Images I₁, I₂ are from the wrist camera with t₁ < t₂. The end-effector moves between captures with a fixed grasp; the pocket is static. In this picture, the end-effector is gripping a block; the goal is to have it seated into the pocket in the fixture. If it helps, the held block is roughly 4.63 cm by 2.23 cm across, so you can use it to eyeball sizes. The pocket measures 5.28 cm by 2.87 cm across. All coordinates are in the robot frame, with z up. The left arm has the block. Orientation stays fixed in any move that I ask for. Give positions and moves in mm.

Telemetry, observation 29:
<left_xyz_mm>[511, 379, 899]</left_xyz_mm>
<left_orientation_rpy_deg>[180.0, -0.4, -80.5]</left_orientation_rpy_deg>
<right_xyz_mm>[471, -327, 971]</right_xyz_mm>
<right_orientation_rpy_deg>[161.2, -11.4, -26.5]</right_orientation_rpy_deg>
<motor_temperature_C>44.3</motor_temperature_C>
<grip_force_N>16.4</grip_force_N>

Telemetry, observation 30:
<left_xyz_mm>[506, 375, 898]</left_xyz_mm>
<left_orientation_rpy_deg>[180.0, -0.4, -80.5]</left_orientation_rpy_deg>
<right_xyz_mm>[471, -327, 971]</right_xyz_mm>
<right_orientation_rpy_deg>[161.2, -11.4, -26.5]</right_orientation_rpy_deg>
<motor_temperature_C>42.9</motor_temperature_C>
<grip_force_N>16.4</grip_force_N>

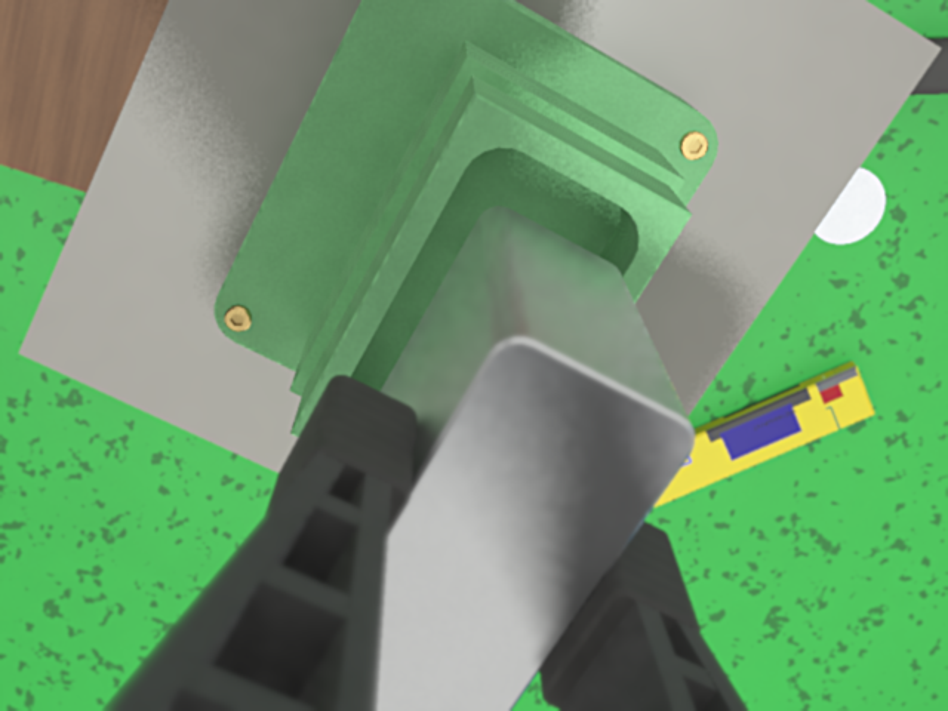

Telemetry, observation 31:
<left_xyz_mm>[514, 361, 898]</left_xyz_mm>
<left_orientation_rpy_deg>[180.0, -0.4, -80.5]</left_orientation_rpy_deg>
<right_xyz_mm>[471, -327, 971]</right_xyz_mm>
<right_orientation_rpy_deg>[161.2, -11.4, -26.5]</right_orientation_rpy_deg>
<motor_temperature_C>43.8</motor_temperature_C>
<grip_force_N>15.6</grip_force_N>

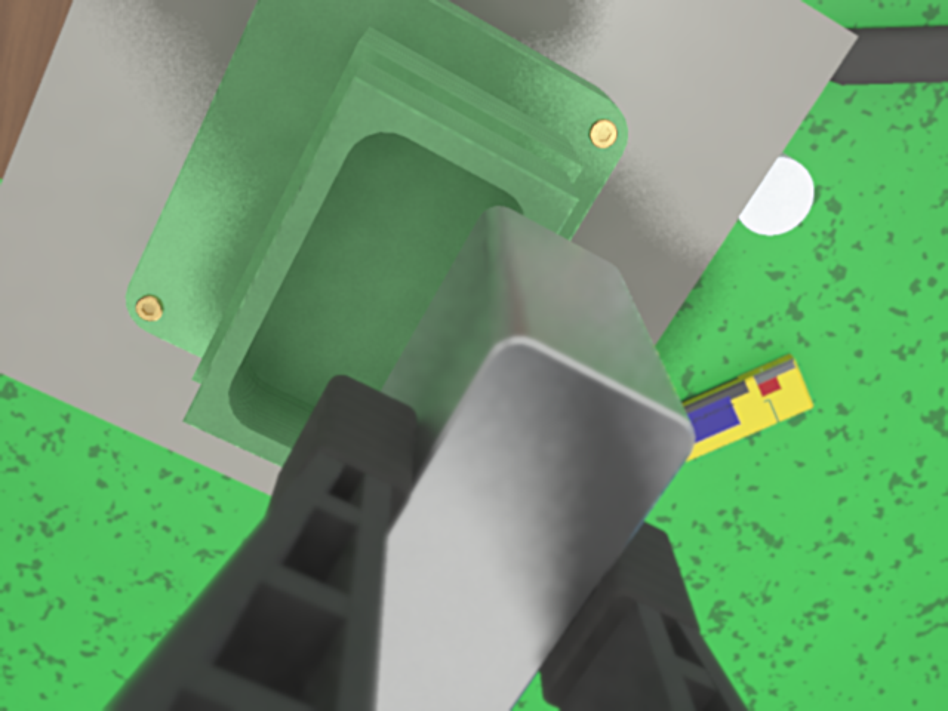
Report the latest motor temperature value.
43.8 C
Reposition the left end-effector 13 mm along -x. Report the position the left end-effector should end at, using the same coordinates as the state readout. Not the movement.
[501, 361, 898]
